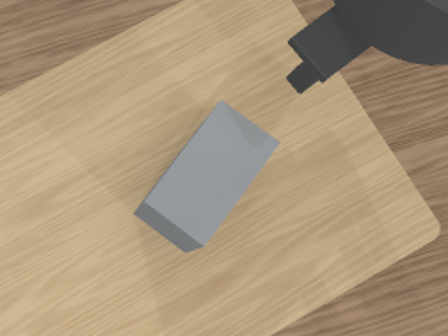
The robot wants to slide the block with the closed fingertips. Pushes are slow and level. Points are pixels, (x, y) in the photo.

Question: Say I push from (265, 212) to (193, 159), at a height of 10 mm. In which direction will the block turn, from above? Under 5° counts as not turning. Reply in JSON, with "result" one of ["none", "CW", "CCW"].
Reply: {"result": "CCW"}
